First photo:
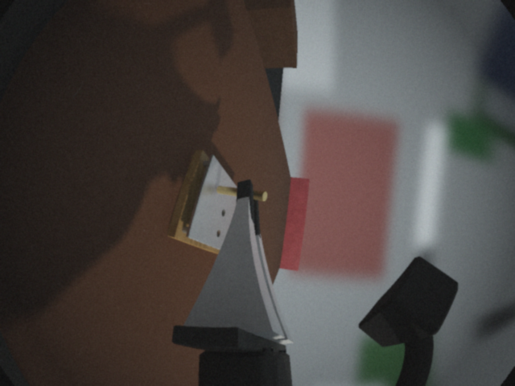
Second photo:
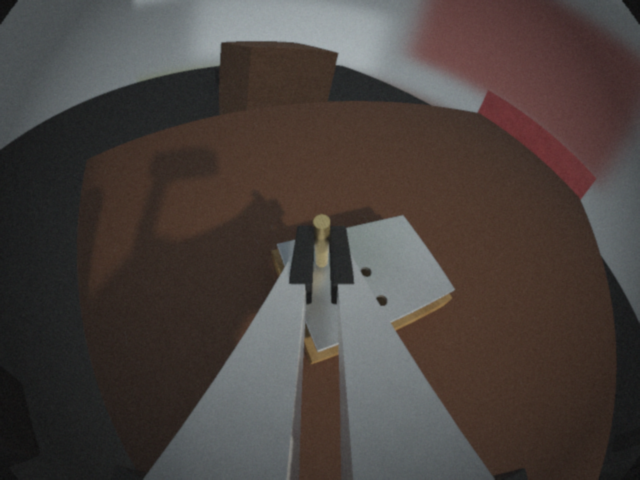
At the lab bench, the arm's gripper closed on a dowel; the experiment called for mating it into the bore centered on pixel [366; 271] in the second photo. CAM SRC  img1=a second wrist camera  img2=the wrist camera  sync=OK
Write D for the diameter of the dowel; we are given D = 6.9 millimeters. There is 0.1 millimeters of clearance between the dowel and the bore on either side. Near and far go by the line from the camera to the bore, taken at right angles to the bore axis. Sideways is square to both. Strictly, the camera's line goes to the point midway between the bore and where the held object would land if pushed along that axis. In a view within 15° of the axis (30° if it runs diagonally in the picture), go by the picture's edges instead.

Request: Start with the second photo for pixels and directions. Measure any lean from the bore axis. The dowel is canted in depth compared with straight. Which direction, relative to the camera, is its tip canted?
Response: Away from the camera
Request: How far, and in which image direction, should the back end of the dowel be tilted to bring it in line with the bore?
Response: 2° to the right
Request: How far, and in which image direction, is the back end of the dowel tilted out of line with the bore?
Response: 2° to the left
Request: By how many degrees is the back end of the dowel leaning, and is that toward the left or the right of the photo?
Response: 2°, toward the left.
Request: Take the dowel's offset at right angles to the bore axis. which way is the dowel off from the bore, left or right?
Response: left
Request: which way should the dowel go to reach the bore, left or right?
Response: right
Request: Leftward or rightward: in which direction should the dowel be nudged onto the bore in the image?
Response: Rightward
